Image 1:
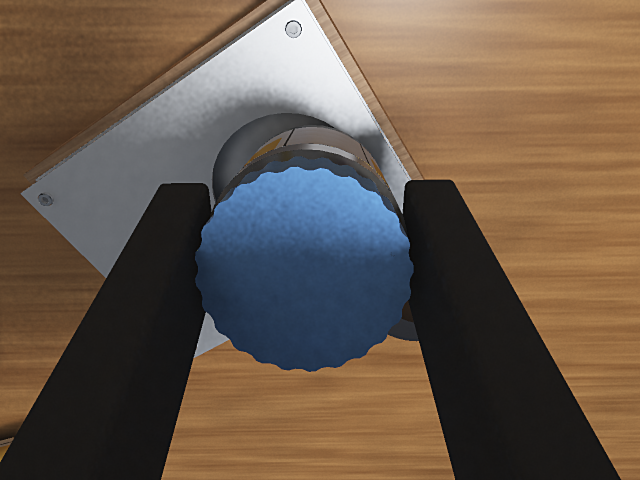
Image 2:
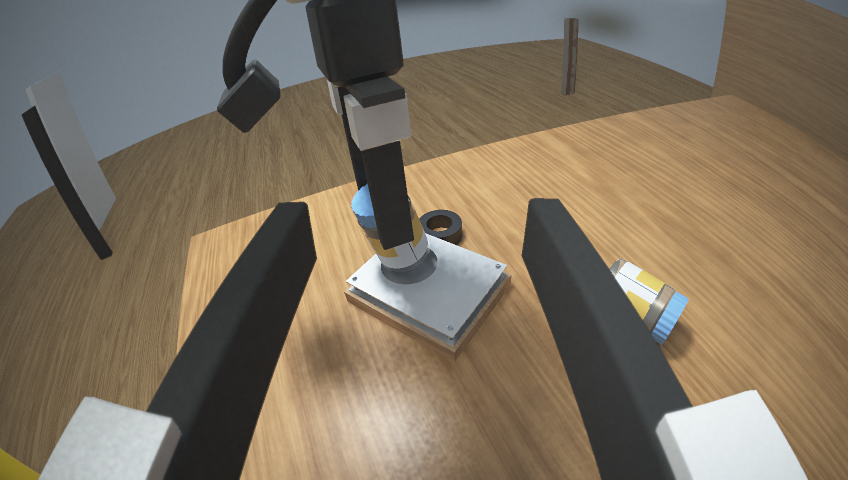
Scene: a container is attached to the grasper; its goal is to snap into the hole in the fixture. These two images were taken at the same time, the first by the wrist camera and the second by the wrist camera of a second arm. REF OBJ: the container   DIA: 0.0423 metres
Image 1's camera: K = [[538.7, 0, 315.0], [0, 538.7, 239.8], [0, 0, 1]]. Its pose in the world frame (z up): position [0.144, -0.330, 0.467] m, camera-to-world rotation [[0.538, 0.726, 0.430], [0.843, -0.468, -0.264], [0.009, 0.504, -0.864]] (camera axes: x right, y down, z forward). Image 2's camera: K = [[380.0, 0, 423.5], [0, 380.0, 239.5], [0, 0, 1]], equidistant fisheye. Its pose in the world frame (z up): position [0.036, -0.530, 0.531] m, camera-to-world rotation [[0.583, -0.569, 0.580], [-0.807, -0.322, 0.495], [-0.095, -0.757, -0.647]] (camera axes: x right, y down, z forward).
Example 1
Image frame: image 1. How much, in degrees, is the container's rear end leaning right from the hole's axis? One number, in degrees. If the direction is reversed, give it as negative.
-2
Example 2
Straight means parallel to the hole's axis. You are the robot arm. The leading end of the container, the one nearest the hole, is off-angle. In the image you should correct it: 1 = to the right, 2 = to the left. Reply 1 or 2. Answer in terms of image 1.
2
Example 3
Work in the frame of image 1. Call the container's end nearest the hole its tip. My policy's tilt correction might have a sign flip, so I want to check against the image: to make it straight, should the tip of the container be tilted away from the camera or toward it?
The tip should be tilted toward the camera.
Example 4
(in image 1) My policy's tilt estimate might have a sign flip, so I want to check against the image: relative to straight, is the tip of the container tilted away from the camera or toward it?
The tip is tilted away from the camera.
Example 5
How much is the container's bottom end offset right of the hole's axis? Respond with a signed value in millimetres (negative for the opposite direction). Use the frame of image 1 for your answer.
7.3
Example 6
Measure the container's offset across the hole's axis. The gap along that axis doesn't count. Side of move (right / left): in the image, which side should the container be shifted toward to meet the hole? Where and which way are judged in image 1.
Left
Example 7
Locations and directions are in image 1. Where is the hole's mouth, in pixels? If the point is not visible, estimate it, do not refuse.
[289, 188]
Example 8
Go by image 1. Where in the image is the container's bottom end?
[313, 196]
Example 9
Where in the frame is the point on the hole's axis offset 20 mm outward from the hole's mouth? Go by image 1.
[286, 219]
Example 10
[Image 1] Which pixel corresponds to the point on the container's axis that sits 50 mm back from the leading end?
[306, 248]
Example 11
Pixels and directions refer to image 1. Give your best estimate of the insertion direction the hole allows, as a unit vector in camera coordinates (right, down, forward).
[-0.01, -0.50, 0.86]
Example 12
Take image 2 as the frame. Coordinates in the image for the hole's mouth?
[409, 263]
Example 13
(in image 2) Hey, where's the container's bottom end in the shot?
[406, 253]
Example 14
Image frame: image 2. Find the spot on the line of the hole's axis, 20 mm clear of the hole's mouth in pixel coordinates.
[406, 245]
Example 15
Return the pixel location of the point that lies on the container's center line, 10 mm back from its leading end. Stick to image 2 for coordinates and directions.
[402, 246]
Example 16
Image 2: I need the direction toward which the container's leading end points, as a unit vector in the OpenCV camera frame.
[0.29, 0.65, 0.70]
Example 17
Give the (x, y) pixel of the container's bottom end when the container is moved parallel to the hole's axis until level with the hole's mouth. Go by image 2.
[406, 257]
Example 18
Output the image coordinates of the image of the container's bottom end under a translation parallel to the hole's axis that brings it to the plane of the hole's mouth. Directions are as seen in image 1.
[313, 189]
